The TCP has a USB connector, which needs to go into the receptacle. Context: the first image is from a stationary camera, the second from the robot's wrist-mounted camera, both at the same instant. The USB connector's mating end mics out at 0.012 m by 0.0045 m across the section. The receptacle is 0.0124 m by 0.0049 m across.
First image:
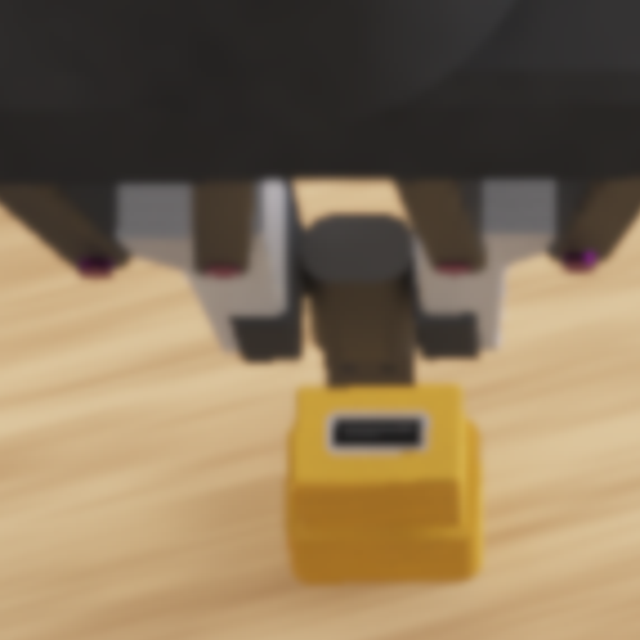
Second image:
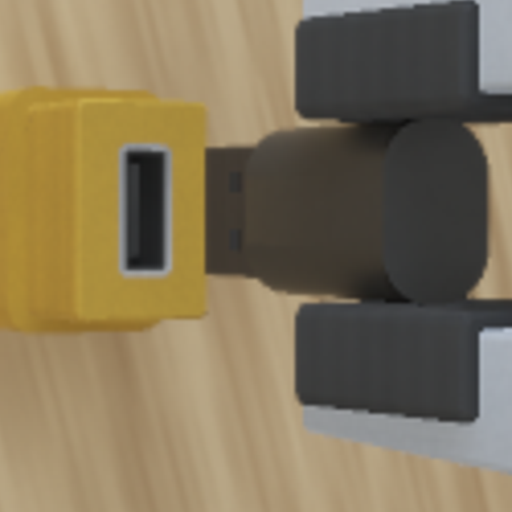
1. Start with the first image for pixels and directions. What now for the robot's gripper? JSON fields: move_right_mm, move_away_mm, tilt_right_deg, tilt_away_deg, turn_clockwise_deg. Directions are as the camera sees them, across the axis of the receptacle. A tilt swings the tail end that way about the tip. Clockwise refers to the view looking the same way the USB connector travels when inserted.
{"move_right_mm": 0.1, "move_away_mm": 0.0, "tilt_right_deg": 0, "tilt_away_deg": 0, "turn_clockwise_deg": 0}
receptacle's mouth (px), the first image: (377, 432)
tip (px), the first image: (371, 374)
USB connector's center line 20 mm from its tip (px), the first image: (362, 297)
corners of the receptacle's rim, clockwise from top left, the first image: (332, 417), (423, 415), (423, 447), (331, 448)
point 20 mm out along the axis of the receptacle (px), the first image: (370, 358)
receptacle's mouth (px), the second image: (145, 210)
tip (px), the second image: (223, 211)
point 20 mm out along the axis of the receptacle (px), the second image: (246, 210)
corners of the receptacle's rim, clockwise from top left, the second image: (124, 150), (166, 150), (166, 270), (124, 270)
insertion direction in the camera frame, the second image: [-0.43, 0.00, 0.90]
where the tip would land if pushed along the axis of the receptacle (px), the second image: (145, 211)
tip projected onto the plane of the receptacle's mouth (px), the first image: (377, 432)
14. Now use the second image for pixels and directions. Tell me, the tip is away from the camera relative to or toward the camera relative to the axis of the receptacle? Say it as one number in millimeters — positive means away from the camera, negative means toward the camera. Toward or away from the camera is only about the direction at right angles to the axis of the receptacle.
0.0
